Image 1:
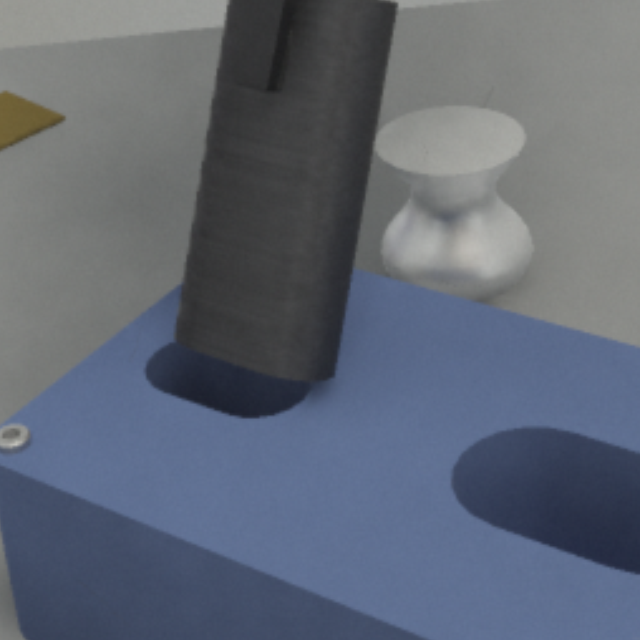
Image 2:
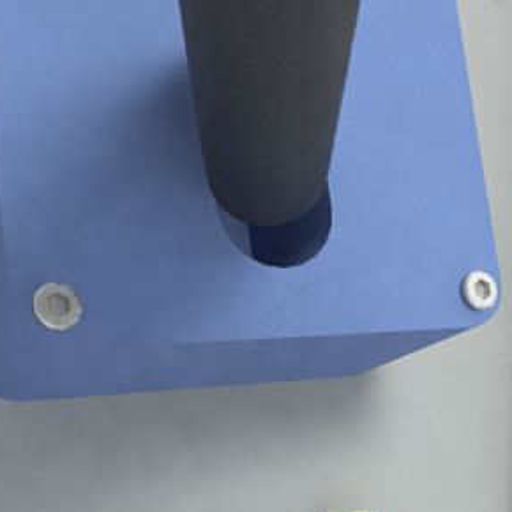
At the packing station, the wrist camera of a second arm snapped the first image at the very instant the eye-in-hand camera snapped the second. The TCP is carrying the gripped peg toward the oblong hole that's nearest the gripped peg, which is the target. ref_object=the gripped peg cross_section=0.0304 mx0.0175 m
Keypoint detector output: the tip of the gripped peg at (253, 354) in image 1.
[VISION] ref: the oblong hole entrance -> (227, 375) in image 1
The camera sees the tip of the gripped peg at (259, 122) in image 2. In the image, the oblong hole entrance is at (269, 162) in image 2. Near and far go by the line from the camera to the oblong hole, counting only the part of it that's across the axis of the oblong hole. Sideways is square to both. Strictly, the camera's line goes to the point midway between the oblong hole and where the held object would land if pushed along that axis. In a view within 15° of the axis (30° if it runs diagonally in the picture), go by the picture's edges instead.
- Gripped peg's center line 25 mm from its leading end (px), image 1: (277, 213)
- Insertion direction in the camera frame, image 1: [0.11, 0.91, 0.40]
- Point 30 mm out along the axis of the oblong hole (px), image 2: (375, 57)
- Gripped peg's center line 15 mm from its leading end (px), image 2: (259, 69)
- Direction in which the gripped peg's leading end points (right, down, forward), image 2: [0.03, 0.07, 1.00]
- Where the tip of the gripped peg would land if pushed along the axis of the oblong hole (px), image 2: (248, 134)
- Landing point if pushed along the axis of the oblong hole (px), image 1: (255, 373)

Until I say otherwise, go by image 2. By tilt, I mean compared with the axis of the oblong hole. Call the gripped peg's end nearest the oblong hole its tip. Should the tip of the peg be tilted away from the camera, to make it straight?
No

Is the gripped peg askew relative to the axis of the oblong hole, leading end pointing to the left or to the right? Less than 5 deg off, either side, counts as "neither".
Right

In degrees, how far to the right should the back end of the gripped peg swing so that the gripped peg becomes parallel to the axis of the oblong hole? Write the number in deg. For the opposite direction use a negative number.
16

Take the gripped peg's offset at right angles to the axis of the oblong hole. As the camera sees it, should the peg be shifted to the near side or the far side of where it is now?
the near side

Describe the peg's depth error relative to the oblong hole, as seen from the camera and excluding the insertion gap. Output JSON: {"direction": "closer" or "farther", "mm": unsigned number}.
{"direction": "farther", "mm": 1}
